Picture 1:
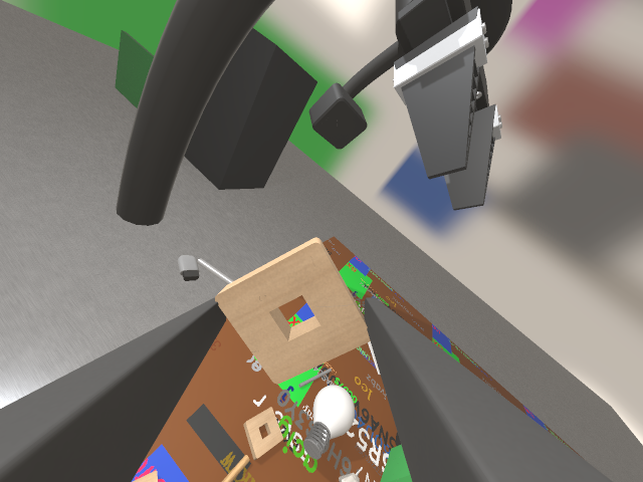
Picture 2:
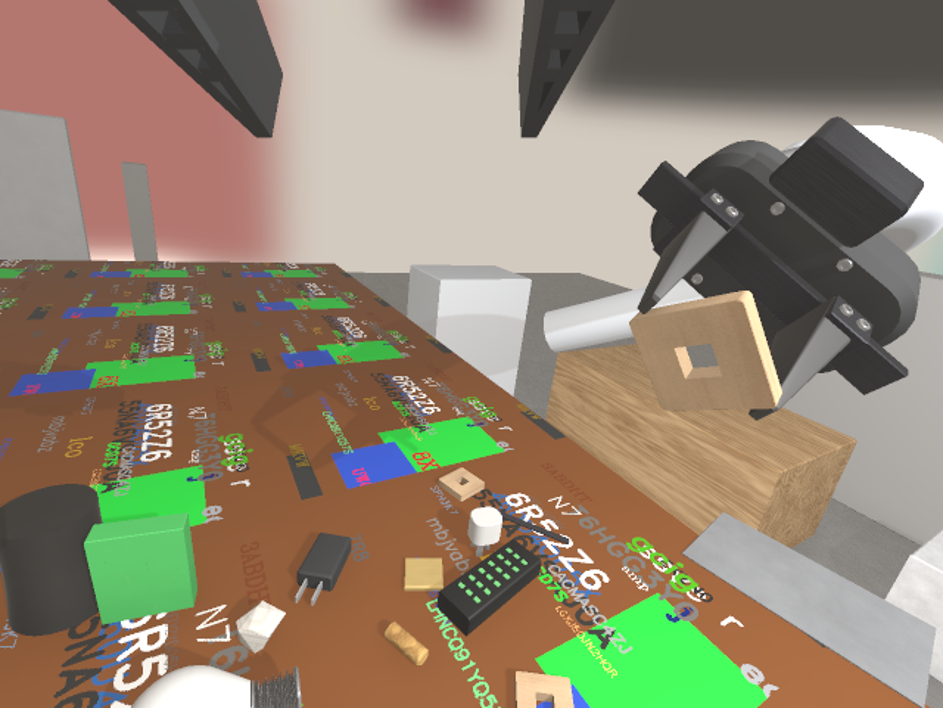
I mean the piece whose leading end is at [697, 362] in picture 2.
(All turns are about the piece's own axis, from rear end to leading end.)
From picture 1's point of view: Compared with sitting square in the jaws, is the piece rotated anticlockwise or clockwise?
Anticlockwise

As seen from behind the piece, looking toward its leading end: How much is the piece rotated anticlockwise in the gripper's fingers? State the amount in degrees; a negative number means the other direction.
29
